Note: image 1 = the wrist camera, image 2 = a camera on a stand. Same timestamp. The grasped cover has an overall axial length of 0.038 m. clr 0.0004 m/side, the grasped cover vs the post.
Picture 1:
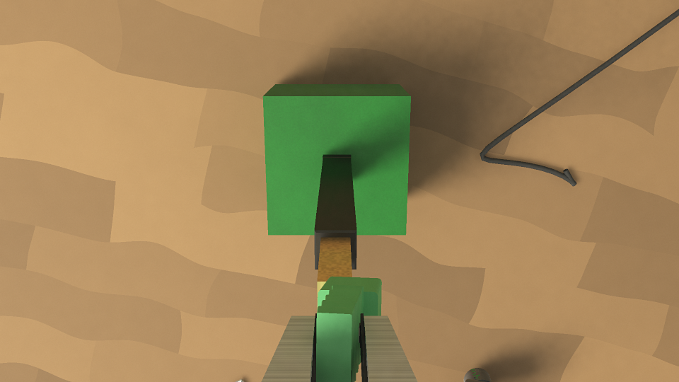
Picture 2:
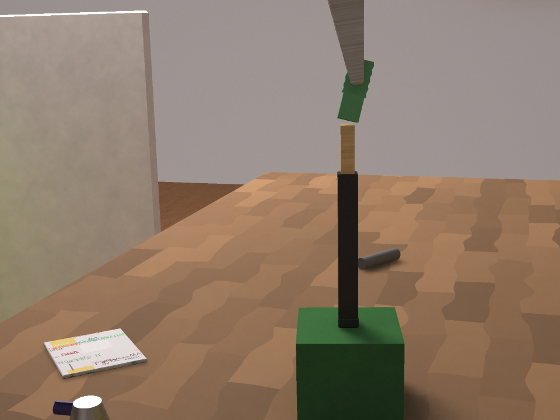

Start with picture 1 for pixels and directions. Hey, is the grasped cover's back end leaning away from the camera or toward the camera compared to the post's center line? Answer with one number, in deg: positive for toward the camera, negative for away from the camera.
+14
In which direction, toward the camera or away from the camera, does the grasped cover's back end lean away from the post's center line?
Toward
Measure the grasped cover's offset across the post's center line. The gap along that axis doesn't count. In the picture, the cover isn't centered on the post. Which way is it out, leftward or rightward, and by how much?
Rightward, 5 mm
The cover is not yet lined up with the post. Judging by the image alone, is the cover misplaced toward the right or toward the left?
Toward the right
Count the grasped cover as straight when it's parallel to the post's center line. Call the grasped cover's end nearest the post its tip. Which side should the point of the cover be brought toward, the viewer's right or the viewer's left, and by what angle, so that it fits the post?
The viewer's left, 7°
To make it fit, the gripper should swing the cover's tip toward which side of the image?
Left
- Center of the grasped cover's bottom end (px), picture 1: (354, 303)
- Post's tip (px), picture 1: (334, 297)
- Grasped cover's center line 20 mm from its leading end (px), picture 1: (345, 325)
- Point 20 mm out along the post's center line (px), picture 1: (334, 339)
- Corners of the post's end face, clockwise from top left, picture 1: (317, 281), (352, 281), (352, 313), (317, 313)
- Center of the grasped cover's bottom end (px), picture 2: (347, 120)
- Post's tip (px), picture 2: (347, 124)
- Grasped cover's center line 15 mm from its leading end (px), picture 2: (353, 96)
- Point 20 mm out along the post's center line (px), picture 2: (347, 92)
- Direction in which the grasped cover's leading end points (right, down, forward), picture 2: [-0.23, 0.97, 0.10]
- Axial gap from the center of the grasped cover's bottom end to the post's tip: 3 mm
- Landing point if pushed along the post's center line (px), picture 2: (347, 125)
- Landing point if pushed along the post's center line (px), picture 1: (354, 297)
